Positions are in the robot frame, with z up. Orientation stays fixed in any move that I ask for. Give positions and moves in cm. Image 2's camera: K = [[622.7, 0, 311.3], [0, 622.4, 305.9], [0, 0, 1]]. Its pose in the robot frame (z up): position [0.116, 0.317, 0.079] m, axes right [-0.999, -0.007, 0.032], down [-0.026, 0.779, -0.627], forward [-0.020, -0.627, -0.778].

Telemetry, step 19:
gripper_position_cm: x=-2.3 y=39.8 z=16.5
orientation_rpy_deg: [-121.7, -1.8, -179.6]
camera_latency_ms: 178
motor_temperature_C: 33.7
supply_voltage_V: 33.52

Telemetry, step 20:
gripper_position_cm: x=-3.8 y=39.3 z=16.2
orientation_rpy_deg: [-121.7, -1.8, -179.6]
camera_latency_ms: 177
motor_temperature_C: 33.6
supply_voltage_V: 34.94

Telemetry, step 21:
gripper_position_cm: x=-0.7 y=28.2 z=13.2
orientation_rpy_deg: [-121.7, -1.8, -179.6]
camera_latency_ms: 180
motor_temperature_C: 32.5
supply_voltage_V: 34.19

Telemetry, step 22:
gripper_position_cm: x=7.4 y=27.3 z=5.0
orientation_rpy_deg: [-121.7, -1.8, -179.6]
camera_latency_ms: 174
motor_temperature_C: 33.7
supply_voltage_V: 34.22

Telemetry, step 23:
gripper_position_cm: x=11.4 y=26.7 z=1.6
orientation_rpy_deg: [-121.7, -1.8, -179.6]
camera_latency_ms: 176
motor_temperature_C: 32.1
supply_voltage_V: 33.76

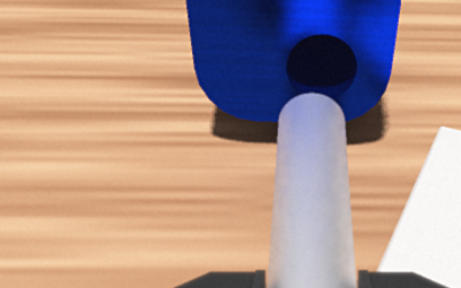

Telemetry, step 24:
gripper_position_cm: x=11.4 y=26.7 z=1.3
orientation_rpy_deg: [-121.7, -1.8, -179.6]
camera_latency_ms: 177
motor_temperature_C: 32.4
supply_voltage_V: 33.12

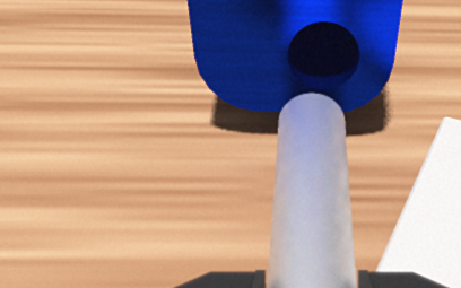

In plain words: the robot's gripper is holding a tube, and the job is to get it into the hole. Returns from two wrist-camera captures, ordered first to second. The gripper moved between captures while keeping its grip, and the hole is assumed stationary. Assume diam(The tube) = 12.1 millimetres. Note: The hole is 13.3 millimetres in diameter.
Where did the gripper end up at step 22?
x=7.4 y=27.3 z=5.0
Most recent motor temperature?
32.4 C
